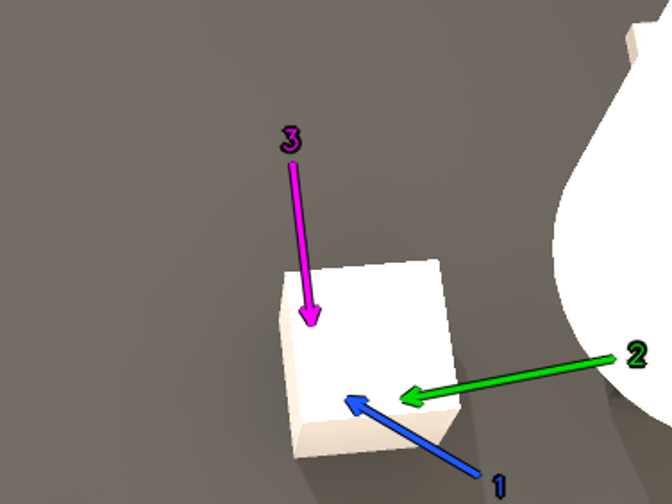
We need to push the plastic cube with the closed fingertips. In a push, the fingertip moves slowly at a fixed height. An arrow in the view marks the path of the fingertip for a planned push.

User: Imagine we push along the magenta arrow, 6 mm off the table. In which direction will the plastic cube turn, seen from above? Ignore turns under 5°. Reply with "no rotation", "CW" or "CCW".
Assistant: CCW

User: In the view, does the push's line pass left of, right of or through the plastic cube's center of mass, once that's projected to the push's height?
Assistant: Left of it

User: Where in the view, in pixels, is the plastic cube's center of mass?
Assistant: (364, 361)

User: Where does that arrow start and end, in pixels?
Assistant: From (292, 164) to (311, 323)
